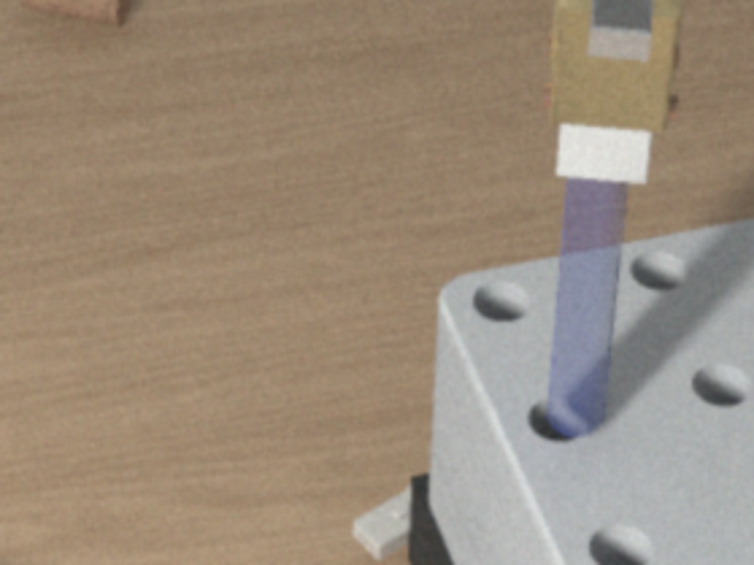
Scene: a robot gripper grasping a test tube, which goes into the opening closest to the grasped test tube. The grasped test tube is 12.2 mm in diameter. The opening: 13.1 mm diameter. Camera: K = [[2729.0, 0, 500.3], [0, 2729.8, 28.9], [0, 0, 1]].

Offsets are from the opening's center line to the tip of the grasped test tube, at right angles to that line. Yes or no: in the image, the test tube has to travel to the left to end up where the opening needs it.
Yes
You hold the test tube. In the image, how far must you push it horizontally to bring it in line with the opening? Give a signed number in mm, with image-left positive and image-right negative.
+3.6 mm
